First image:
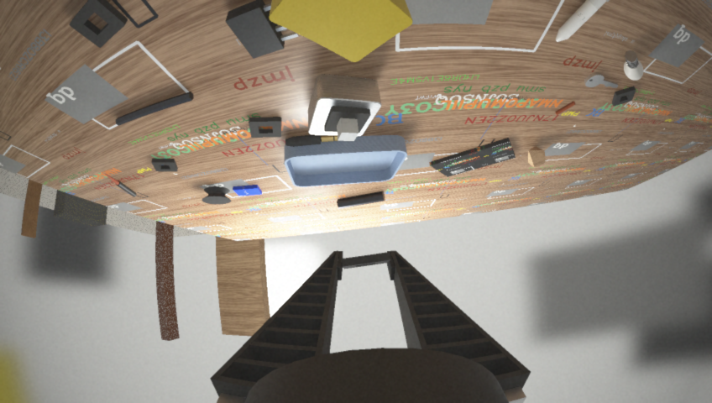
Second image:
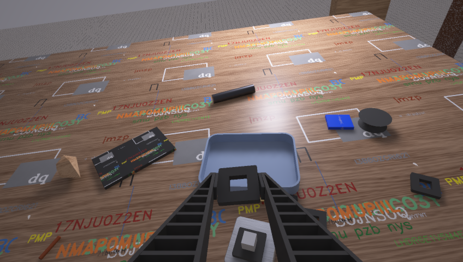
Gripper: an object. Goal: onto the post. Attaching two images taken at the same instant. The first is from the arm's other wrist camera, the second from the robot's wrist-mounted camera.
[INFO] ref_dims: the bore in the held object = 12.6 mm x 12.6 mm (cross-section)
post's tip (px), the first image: [348, 137]
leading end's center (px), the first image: [364, 257]
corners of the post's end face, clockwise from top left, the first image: [341, 132], [358, 133], [353, 141], [337, 140]
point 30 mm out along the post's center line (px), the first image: [352, 176]
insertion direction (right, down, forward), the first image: [-0.10, -0.97, 0.24]
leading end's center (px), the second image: [238, 186]
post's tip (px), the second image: [248, 238]
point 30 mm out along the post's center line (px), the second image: [247, 222]
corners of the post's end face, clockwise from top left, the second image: [244, 230], [256, 233], [253, 246], [241, 242]
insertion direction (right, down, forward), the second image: [0.10, 0.75, 0.66]
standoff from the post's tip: 84.3 mm
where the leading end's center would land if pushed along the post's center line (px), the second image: [246, 240]
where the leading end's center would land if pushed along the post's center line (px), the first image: [351, 135]
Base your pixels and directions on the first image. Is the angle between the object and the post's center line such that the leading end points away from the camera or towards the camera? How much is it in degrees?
2 degrees away
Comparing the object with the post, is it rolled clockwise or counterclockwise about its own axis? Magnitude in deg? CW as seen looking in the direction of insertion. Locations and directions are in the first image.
17 degrees counterclockwise
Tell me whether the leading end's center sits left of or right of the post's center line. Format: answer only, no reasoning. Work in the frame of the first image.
right
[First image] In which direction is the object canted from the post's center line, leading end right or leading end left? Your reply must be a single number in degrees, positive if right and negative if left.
-2
